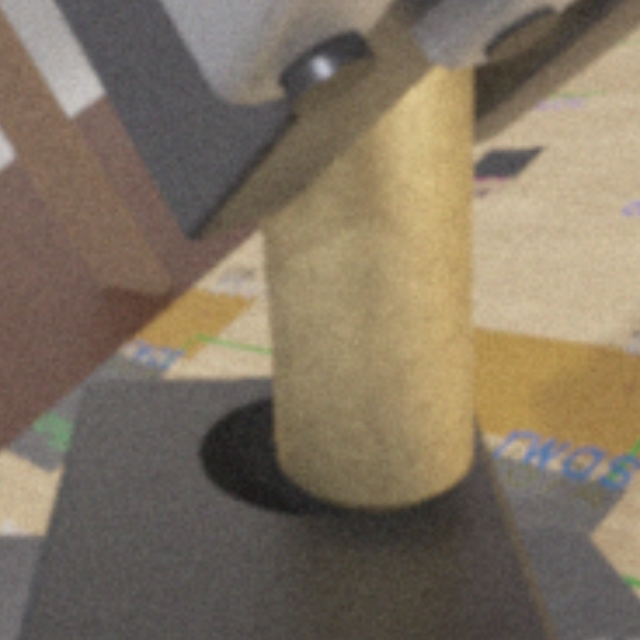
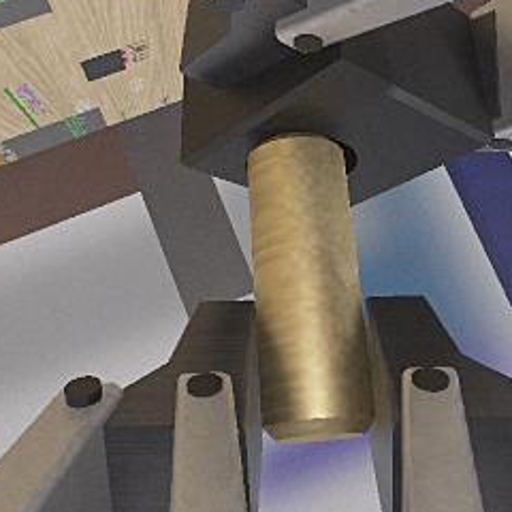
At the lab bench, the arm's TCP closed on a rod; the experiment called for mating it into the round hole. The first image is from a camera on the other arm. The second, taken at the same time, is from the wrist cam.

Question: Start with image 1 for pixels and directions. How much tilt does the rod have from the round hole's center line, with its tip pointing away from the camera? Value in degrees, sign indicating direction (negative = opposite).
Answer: 0
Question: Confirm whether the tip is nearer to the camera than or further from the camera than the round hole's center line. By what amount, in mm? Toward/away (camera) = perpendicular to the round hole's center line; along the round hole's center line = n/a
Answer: Nearer, 3.5 mm
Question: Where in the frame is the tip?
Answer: (375, 467)
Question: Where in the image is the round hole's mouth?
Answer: (311, 449)
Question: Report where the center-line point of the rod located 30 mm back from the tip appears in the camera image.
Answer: (362, 149)
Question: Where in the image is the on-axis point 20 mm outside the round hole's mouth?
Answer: (311, 252)
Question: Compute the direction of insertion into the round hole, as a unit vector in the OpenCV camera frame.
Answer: [0.03, 0.92, 0.38]
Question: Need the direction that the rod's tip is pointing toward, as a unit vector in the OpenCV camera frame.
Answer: [0.08, 0.92, 0.37]
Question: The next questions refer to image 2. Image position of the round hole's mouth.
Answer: (301, 163)
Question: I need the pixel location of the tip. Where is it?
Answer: (294, 149)
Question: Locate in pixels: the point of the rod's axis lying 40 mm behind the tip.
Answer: (315, 381)
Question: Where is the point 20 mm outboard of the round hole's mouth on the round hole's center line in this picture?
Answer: (307, 265)
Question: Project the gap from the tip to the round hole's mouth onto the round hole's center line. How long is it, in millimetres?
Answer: 0.5 mm
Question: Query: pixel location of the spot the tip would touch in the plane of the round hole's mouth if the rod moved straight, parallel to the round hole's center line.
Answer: (294, 146)
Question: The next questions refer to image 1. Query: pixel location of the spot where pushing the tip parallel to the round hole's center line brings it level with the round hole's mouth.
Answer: (375, 472)
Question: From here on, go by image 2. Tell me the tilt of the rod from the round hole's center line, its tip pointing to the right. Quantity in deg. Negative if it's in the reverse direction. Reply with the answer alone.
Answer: -2
